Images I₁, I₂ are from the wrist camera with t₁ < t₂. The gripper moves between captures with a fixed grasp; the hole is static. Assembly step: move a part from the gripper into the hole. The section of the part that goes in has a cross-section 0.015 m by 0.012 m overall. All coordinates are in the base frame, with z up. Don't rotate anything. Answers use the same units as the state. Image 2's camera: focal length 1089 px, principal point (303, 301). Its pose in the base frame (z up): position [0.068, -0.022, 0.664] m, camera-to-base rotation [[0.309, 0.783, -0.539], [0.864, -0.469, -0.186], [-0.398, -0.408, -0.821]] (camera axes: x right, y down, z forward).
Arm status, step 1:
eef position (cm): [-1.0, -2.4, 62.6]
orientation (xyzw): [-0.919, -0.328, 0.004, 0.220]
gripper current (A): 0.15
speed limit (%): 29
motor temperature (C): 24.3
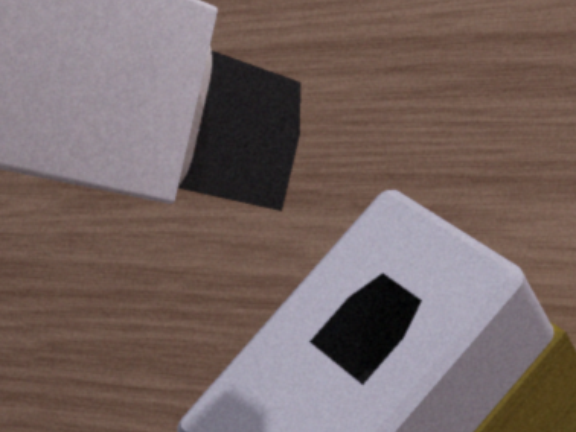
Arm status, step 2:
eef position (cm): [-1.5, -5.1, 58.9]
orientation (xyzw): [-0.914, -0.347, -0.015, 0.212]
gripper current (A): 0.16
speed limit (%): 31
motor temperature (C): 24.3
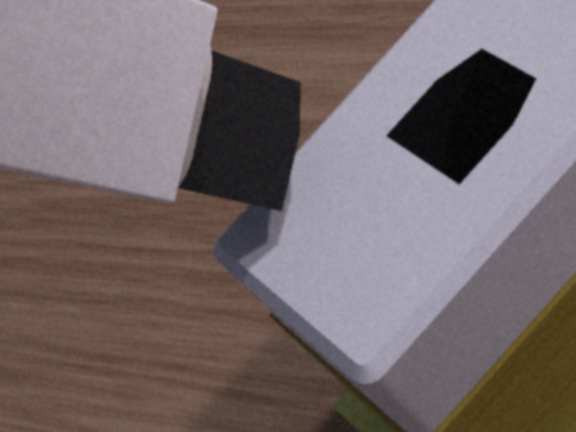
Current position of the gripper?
[-1.5, -5.1, 58.9]

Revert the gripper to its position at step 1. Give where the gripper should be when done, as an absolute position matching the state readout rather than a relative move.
[-1.0, -2.4, 62.6]
